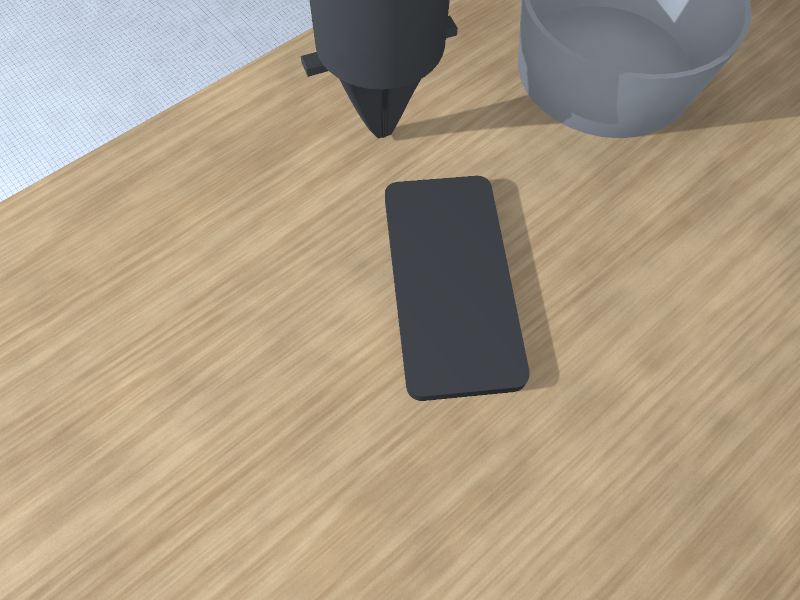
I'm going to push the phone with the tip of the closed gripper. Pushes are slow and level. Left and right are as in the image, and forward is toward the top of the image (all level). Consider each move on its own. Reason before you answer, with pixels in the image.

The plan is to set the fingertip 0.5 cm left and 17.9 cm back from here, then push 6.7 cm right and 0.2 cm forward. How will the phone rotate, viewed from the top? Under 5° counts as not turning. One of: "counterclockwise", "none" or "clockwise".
Center of mass: (451, 279)
Path: (367, 397) to (494, 393)
Looking along the push, its line passes 6.9 cm right of the center of mass.
Pushing on the right turns it counterclockwise.
Answer: counterclockwise

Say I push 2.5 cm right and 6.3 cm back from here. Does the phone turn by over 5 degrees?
Center of mass: (451, 279)
Path: (381, 131) to (421, 213)
Looking along the push, its line passes 0.1 cm left of the center of mass.
That leaves almost no lever to turn it.
Answer: No.

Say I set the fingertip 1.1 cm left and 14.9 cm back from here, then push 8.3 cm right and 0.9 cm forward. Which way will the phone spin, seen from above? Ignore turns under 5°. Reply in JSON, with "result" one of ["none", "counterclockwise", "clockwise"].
Center of mass: (451, 279)
Path: (358, 345) to (509, 331)
Looking along the push, its line passes 3.5 cm right of the center of mass.
Pushing on the right turns it counterclockwise.
Answer: {"result": "counterclockwise"}
